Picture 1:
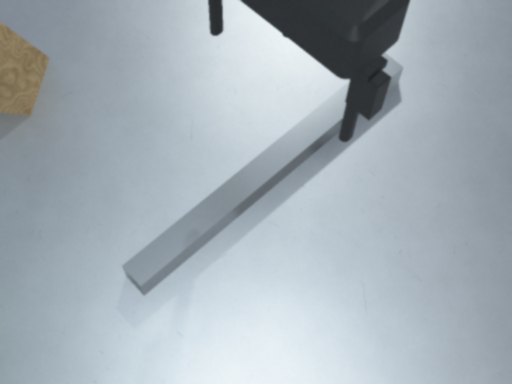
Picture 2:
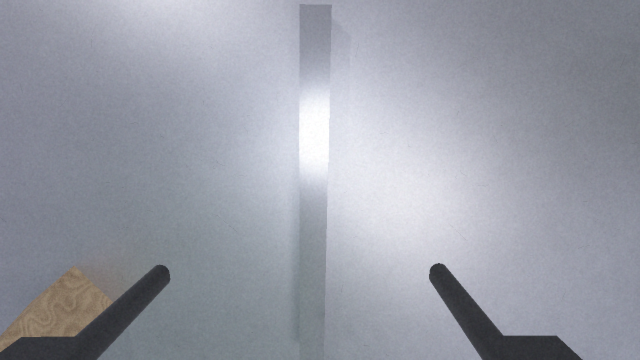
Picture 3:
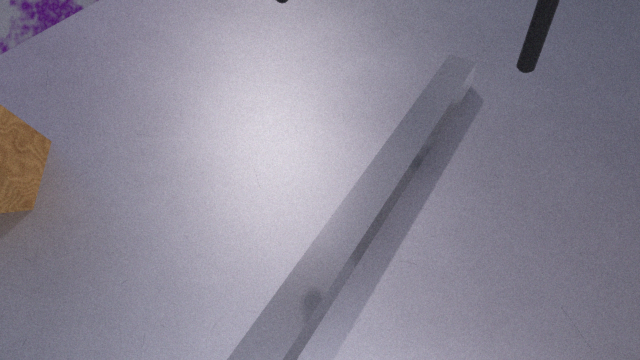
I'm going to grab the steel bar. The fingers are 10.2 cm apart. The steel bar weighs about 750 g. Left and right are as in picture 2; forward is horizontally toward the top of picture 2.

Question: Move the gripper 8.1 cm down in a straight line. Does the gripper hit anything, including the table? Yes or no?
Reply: No
